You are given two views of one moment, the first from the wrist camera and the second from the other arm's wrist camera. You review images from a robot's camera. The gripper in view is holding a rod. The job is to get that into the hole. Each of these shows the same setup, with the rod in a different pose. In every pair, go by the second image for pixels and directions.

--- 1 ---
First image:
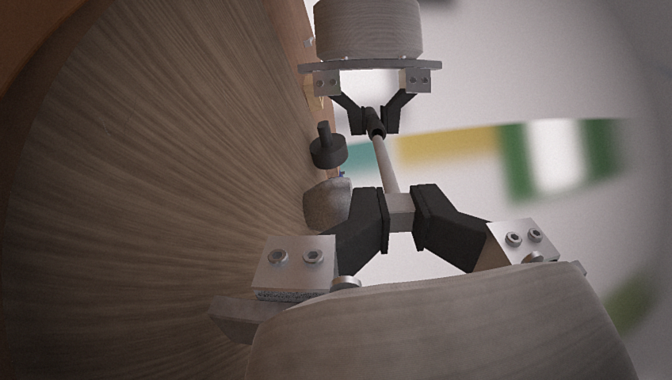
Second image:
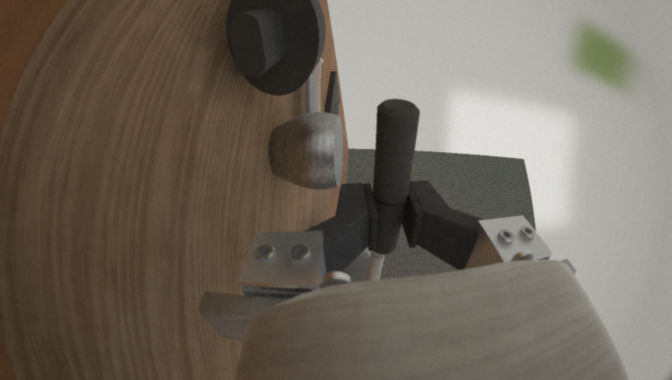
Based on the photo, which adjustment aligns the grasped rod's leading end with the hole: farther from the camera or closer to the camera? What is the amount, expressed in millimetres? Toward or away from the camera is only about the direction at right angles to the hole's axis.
Closer, 1 mm
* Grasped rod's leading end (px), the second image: (378, 252)
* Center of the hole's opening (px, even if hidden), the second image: (382, 243)
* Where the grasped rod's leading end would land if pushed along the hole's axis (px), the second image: (379, 242)
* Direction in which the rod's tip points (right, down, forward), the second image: [-0.04, -0.74, -0.67]

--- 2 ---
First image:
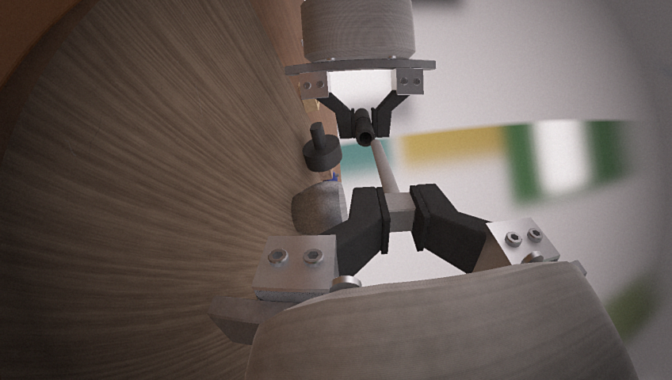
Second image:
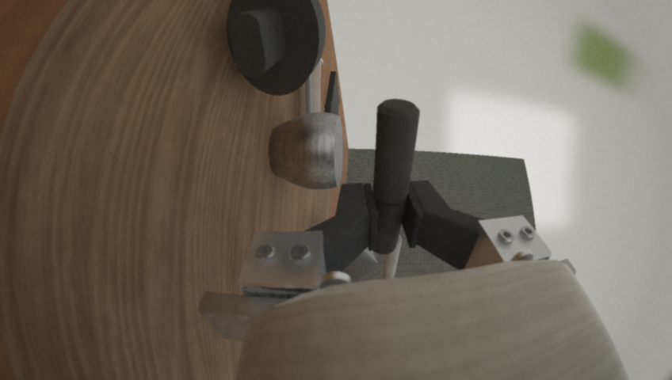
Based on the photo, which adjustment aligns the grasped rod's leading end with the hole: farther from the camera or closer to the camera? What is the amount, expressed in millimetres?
Closer, 5 mm
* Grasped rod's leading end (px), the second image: (394, 237)
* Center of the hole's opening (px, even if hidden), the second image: (382, 243)
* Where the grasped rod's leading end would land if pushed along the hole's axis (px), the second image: (395, 236)
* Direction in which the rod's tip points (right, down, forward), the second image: [-0.08, -0.77, -0.63]

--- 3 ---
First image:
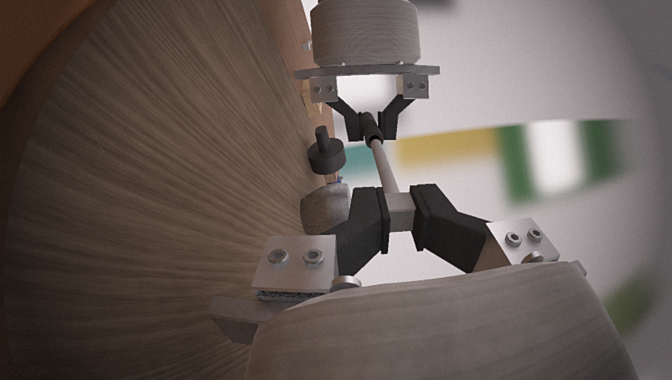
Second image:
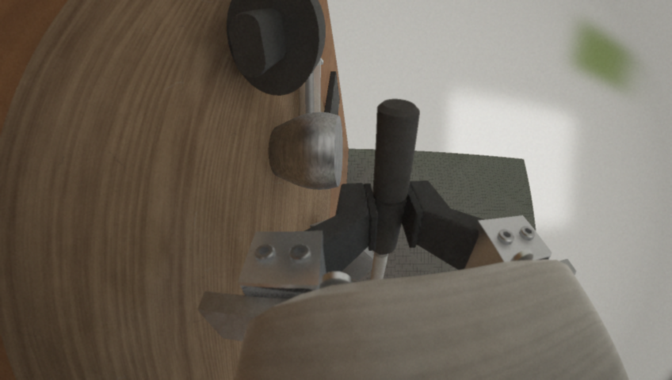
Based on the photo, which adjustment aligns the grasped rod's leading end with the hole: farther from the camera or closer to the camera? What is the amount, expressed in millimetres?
0 mm
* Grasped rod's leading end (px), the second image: (381, 250)
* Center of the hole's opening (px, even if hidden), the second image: (382, 243)
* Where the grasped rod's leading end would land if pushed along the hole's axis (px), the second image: (382, 243)
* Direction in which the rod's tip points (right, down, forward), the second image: [-0.05, -0.76, -0.64]

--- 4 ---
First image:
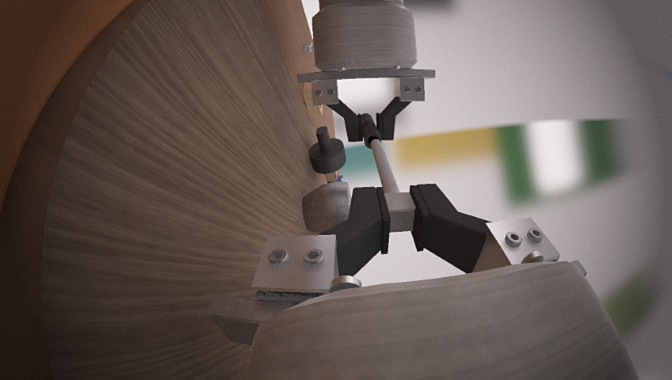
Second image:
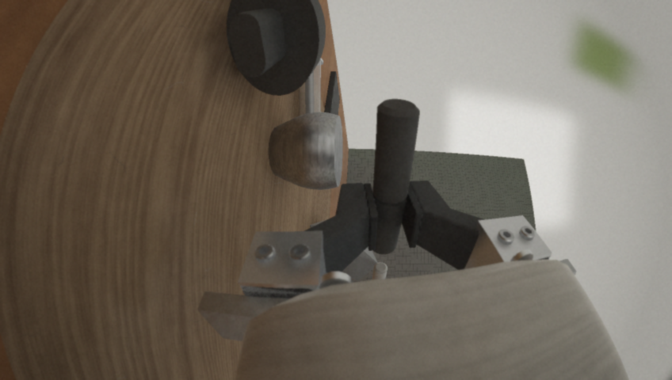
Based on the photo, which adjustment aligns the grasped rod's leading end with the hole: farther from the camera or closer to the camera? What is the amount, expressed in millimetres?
Farther, 3 mm
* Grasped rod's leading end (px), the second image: (380, 267)
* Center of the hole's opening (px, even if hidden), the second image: (382, 243)
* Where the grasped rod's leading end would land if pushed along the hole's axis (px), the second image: (384, 249)
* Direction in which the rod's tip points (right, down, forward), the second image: [-0.05, -0.76, -0.64]

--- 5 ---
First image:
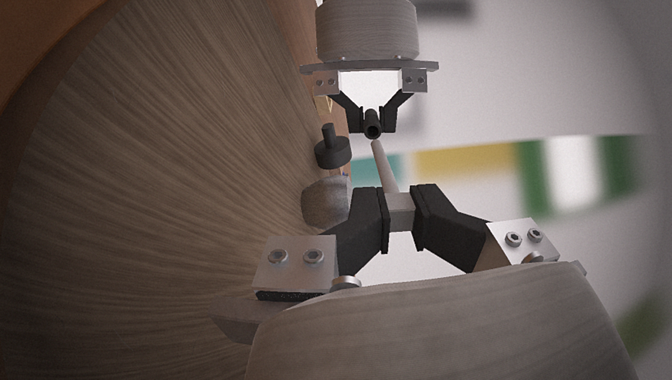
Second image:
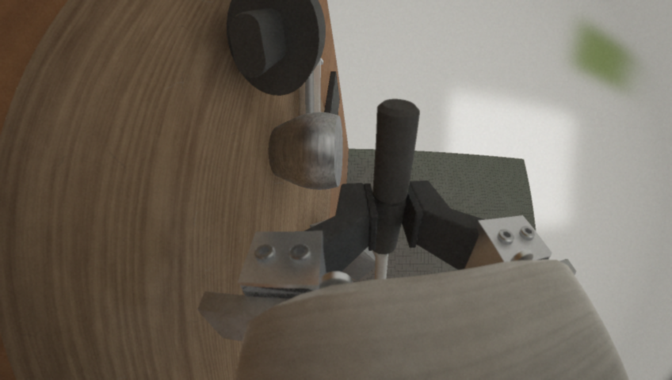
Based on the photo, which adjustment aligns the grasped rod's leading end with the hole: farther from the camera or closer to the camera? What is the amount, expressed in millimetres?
Closer, 5 mm
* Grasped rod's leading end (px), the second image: (381, 251)
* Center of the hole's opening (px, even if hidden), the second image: (382, 243)
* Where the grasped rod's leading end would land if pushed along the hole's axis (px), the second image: (384, 234)
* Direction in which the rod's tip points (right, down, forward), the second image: [-0.13, -0.73, -0.68]

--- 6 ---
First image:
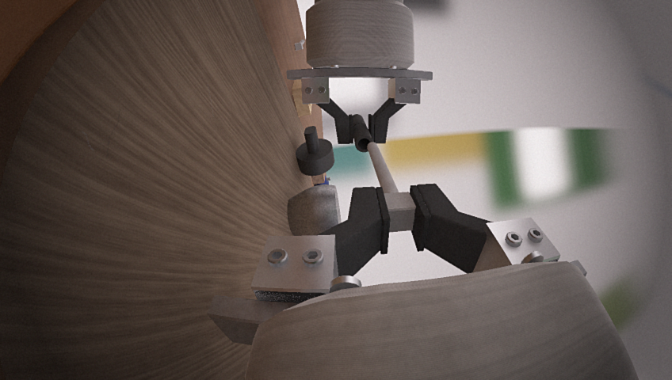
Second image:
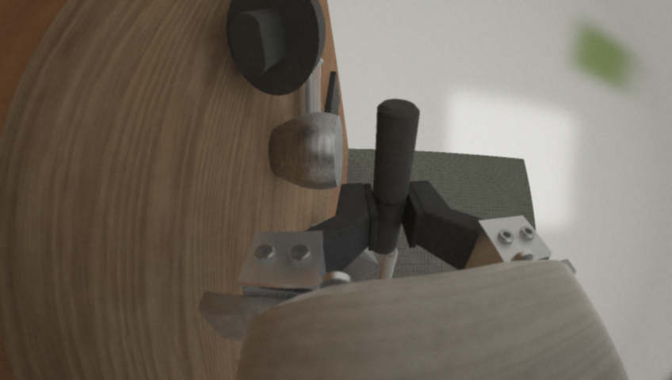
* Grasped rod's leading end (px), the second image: (391, 250)
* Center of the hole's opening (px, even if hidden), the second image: (382, 243)
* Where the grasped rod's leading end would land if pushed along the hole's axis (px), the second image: (392, 243)
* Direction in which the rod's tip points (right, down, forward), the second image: [-0.04, -0.78, -0.62]
